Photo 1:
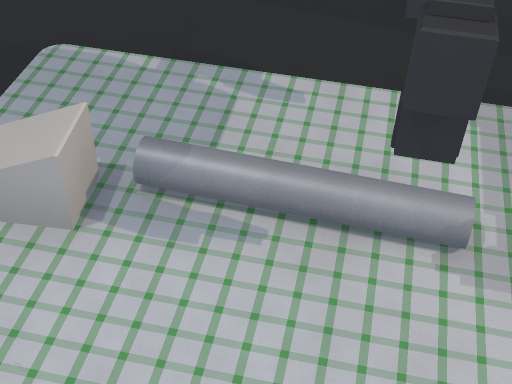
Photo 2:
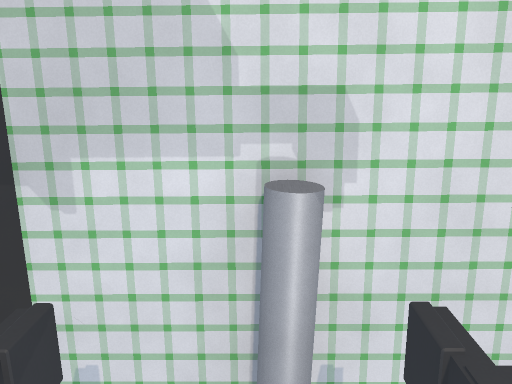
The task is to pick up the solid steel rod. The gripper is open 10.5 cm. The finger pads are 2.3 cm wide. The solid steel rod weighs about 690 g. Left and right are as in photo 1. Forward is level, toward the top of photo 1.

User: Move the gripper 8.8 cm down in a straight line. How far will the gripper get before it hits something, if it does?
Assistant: About 7.8 cm
